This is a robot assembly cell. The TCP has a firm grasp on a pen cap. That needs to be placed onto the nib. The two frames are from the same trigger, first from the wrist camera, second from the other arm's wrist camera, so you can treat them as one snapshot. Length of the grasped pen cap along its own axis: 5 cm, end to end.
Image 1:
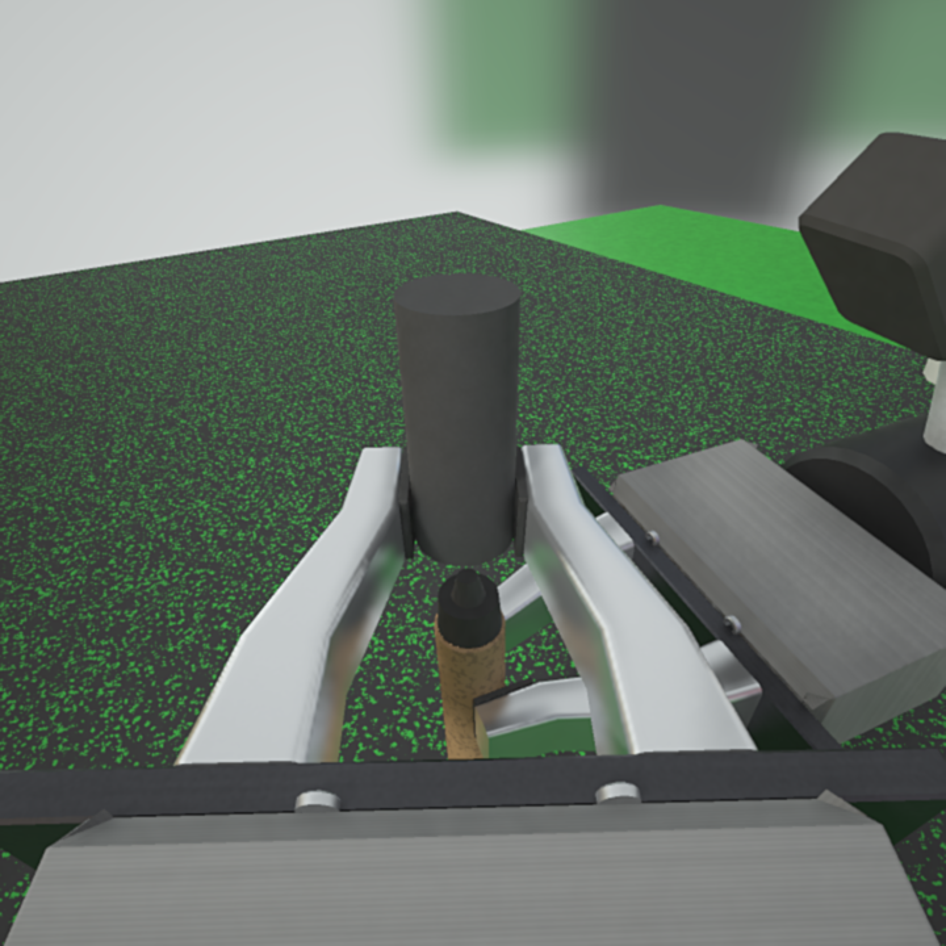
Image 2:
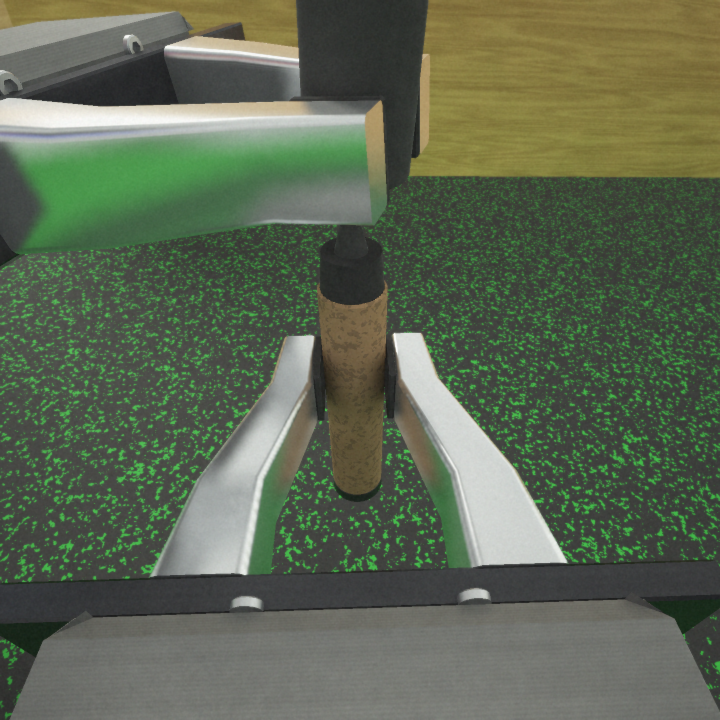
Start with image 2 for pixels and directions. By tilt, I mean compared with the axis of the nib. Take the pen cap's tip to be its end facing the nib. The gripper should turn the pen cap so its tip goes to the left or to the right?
So the tip goes to the right.
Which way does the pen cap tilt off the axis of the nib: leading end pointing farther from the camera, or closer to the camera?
farther
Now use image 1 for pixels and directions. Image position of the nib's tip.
[467, 575]
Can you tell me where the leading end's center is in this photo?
[464, 533]
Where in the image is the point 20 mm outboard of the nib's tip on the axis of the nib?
[464, 505]
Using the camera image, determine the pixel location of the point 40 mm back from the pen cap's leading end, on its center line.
[458, 351]
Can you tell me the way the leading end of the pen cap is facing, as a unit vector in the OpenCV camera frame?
[0.02, 0.82, 0.57]
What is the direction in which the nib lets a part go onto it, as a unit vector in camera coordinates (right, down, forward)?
[0.03, 0.79, 0.61]
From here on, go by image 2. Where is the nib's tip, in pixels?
[350, 224]
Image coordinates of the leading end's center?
[357, 170]
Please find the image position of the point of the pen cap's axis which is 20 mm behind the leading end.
[360, 47]
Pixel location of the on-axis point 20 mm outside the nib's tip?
[347, 120]
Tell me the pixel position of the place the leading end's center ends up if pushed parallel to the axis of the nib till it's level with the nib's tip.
[357, 224]
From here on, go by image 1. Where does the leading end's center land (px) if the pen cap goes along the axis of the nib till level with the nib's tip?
[466, 570]
